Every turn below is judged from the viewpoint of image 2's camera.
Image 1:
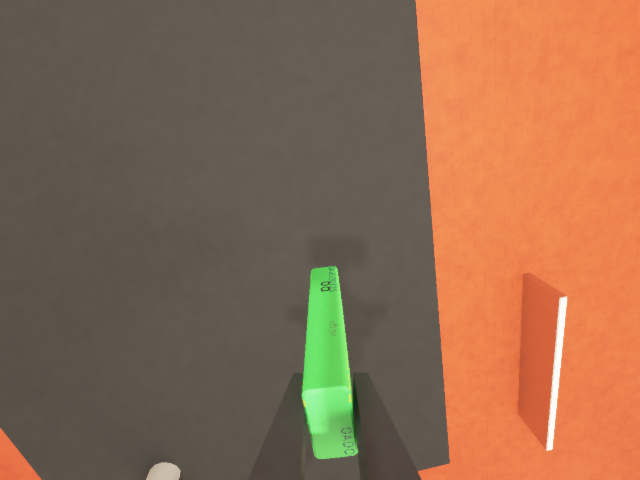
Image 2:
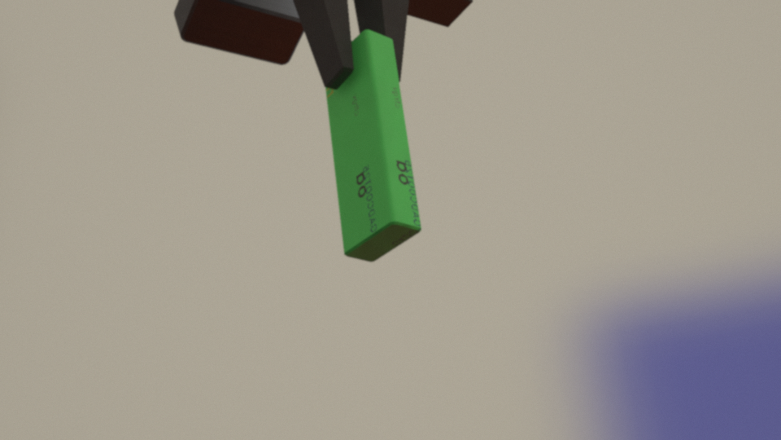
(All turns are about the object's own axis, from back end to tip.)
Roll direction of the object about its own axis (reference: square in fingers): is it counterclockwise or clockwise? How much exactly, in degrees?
8° clockwise
